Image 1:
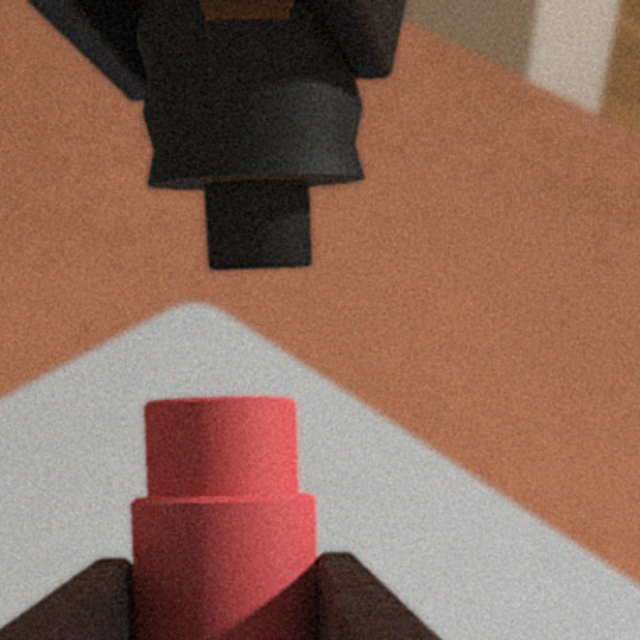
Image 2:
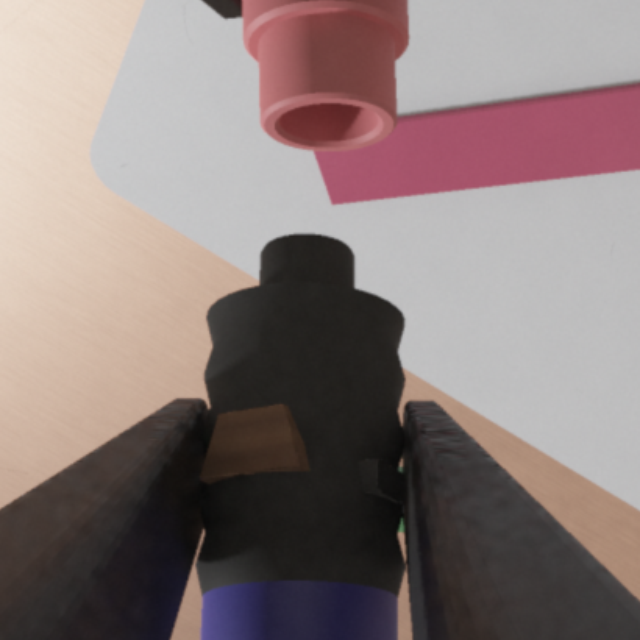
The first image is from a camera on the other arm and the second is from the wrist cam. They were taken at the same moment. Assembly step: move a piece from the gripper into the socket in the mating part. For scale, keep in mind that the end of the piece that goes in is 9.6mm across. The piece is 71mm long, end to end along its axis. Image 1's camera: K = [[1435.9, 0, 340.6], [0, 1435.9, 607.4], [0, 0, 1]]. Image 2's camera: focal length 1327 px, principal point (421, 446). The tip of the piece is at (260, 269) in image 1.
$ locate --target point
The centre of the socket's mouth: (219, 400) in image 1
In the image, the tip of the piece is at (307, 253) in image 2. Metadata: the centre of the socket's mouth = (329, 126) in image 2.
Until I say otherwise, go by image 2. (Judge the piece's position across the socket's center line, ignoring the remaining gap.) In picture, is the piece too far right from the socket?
No
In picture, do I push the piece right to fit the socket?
Yes
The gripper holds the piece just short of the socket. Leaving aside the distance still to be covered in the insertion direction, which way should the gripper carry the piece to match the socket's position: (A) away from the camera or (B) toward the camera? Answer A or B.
B
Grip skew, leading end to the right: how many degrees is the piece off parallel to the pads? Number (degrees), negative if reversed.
0
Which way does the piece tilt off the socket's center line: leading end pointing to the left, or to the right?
Right
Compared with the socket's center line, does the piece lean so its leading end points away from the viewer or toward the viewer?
Away
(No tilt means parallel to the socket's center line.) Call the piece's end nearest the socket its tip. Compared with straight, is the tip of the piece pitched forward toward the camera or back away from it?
The tip is pitched back away from the camera.
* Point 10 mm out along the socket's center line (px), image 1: (216, 287)
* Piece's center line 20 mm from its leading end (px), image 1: (249, 35)
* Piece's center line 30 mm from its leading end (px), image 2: (301, 544)
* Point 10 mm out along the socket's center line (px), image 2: (331, 222)
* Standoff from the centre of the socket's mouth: 12 mm
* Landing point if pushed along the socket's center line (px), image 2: (305, 142)
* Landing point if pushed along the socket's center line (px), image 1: (264, 400)
